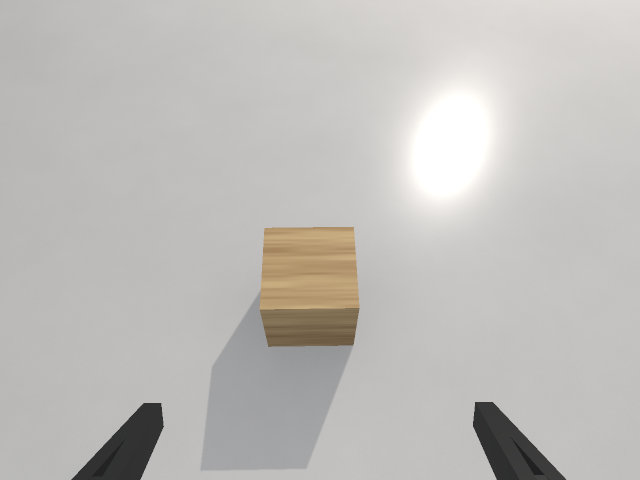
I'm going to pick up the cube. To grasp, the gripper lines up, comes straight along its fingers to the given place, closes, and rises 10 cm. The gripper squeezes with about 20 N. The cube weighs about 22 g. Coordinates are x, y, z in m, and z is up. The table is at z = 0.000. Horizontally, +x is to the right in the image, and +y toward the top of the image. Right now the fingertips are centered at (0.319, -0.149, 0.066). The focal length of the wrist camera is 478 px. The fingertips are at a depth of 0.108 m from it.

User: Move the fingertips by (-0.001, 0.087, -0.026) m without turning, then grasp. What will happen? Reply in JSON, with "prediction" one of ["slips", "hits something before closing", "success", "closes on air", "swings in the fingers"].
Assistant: {"prediction": "closes on air"}
